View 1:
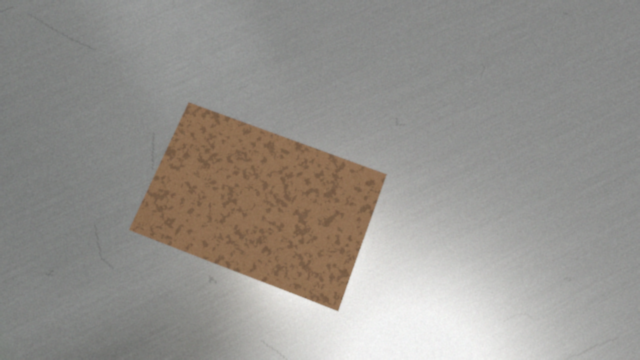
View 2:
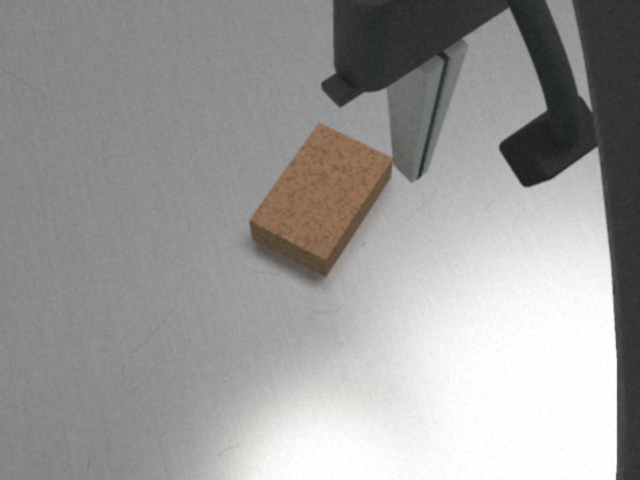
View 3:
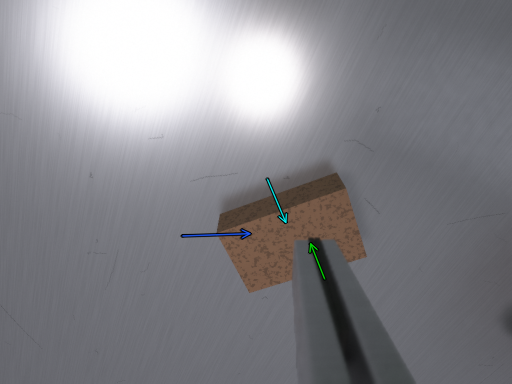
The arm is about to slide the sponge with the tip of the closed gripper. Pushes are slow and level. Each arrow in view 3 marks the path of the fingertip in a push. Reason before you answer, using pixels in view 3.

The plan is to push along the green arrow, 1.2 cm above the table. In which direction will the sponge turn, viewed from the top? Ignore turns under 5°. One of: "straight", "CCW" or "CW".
Center of mass: (291, 234)
Path: (324, 279) to (310, 243)
Looking along the push, its line passes 1.1 cm right of the center of mass.
Pushing on the right turns it counterclockwise.
Answer: CCW
